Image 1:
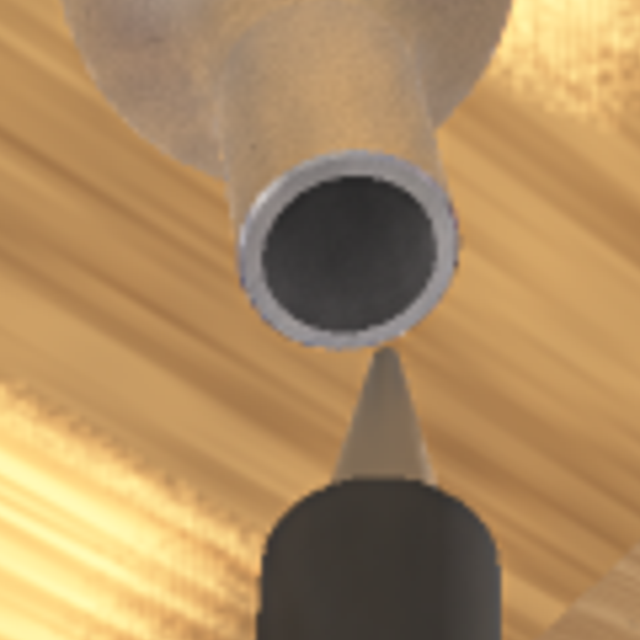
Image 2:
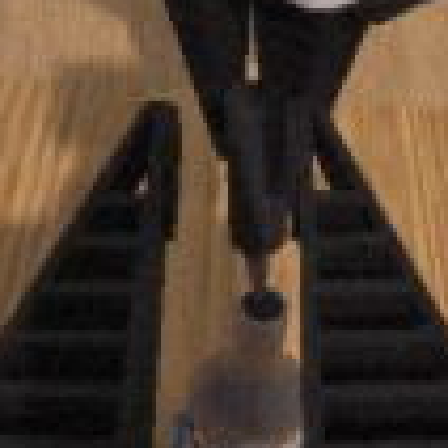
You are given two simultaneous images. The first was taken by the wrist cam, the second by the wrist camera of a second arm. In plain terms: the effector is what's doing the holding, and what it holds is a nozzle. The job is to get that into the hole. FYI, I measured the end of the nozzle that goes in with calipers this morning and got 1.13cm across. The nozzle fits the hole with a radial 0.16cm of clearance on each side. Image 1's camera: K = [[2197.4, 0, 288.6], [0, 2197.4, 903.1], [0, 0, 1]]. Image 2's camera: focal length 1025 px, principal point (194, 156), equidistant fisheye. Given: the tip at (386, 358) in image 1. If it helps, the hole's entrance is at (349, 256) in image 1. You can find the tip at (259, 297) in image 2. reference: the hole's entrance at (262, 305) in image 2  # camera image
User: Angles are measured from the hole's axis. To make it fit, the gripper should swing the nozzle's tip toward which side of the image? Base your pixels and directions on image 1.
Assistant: Left
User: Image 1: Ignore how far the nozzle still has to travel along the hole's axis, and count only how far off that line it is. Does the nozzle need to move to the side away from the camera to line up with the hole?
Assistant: No
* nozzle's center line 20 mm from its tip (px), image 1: (381, 516)
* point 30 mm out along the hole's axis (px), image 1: (394, 476)
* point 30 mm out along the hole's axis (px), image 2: (271, 245)
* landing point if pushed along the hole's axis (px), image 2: (257, 314)
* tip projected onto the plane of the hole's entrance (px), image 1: (373, 297)
